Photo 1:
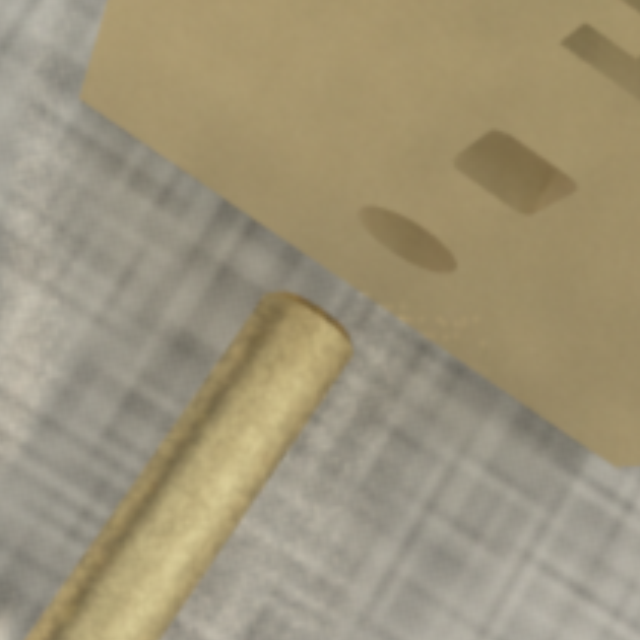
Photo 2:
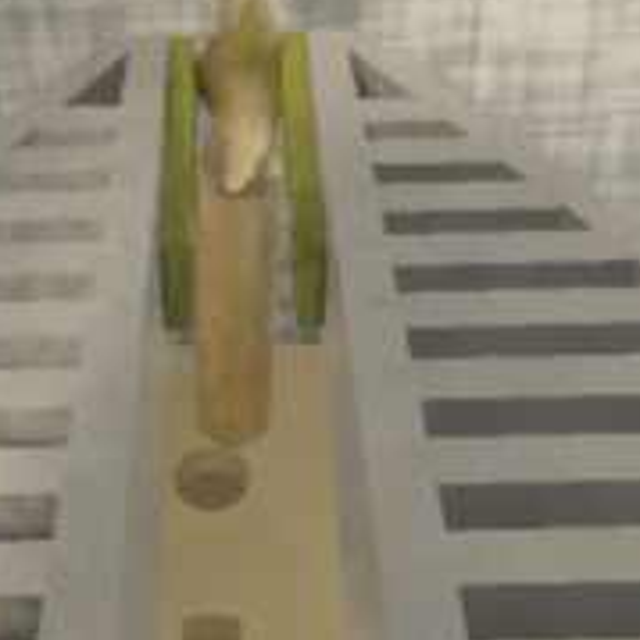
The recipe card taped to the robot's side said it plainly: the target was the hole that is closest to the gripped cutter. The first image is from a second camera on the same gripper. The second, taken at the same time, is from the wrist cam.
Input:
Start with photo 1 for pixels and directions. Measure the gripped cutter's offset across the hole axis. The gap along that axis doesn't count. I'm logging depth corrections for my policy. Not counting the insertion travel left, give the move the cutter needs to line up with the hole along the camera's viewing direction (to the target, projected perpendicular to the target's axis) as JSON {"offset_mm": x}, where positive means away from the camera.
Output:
{"offset_mm": -1.0}
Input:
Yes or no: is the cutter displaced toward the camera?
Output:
No
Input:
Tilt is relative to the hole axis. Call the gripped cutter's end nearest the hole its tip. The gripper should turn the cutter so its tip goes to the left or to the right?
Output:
So the tip goes to the left.
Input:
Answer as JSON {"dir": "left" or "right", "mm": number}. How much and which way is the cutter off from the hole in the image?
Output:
{"dir": "left", "mm": 2.4}
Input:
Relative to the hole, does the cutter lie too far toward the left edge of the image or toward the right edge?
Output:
It lies too far toward the left edge.
